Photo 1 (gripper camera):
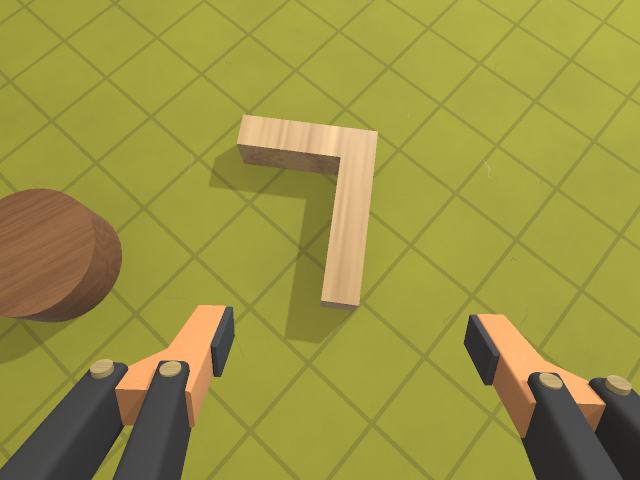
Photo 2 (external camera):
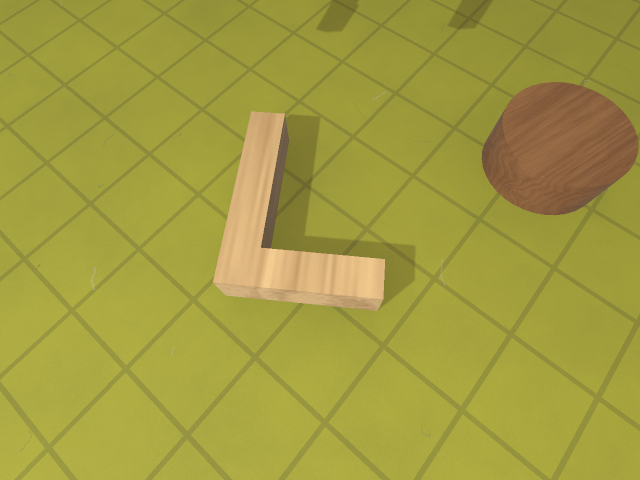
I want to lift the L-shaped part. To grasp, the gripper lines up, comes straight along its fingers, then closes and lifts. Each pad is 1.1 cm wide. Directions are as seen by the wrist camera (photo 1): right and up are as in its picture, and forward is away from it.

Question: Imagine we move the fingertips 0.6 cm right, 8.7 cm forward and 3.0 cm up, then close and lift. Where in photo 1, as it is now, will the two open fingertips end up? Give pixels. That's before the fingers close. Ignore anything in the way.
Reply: (282, 228) and (415, 233)

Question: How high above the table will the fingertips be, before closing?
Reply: 1.2 cm

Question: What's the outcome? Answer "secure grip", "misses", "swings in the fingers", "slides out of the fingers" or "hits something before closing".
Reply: secure grip

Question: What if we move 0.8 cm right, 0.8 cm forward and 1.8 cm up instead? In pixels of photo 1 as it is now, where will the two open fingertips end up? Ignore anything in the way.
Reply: (264, 259) and (480, 266)

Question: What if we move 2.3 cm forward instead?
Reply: (248, 307) and (441, 314)

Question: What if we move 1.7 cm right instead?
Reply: (292, 320) and (523, 327)
